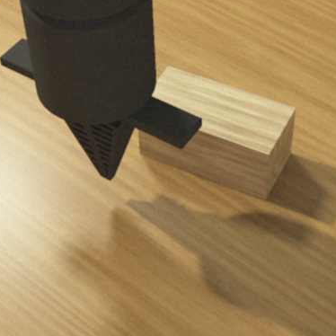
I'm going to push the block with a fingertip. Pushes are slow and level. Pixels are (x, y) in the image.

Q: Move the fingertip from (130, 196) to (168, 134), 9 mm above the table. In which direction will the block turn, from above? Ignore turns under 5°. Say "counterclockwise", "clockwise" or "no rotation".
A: clockwise
